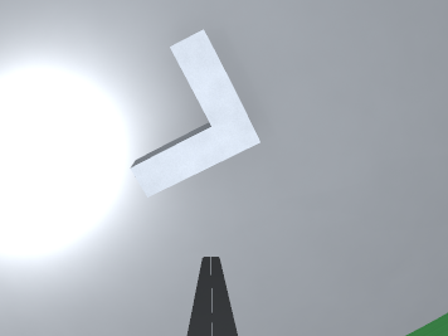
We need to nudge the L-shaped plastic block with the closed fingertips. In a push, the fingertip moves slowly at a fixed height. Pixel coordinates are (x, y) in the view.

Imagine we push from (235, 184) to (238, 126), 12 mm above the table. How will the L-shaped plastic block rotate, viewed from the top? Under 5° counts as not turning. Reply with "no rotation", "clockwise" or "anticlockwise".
anticlockwise
